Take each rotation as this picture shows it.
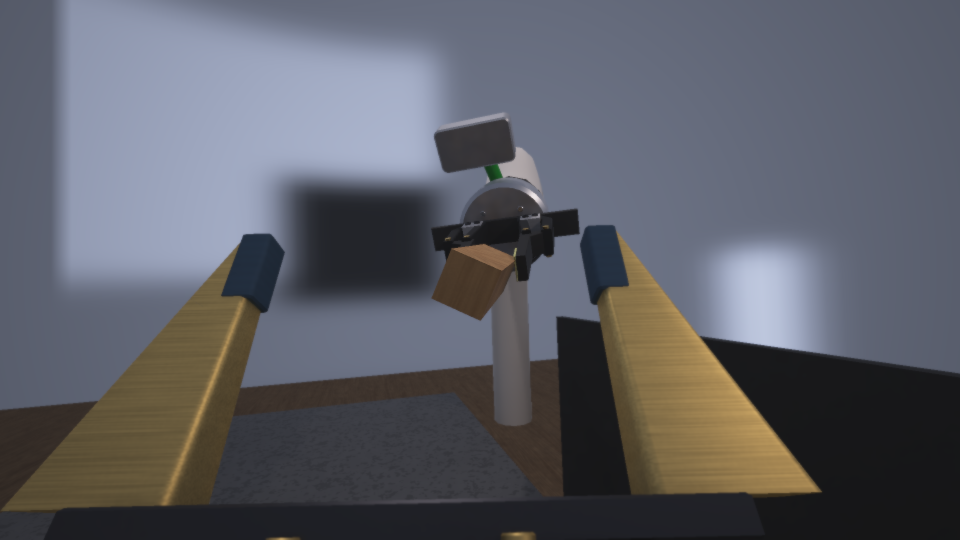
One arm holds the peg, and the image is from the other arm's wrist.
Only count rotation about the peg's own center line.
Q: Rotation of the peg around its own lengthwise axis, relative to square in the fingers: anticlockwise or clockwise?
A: clockwise
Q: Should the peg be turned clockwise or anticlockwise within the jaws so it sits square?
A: anticlockwise
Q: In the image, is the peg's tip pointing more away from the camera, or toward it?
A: toward
